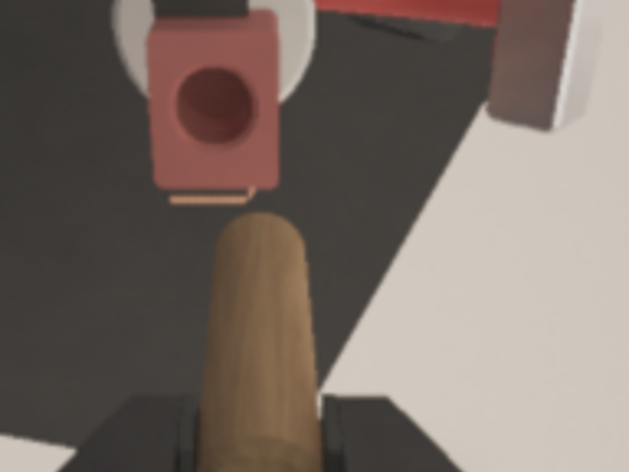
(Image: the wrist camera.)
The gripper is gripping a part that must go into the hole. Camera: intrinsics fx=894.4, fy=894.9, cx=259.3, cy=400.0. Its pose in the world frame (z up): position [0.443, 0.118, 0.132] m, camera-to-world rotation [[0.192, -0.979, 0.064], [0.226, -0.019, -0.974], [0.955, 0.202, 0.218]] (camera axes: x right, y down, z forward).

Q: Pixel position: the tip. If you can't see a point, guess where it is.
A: (259, 250)
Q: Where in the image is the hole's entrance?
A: (213, 108)
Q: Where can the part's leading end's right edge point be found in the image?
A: (294, 253)
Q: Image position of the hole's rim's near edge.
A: (215, 68)
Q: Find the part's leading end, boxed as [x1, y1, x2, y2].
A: [225, 218, 294, 281]
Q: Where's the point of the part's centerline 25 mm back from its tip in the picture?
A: (259, 308)
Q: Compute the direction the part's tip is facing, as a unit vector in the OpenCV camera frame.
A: [0.00, -0.58, 0.82]
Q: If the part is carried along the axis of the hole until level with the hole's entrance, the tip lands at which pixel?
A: (259, 147)
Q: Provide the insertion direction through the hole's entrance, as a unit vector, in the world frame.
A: [0.61, -0.79, 0.06]
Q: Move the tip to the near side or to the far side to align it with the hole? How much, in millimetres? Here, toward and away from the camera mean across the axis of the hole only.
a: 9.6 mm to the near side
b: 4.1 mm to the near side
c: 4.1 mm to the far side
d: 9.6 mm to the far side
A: a
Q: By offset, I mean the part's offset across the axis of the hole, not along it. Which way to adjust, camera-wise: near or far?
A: Near.
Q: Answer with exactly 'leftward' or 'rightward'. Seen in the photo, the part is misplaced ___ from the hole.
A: rightward
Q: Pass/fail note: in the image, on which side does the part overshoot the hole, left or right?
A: Right
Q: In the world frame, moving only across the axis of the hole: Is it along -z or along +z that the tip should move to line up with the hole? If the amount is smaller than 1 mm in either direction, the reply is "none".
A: -z
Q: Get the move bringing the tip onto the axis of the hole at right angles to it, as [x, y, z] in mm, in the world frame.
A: [5.7, 3.3, -14.8]
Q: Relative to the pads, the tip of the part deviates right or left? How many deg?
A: 0°
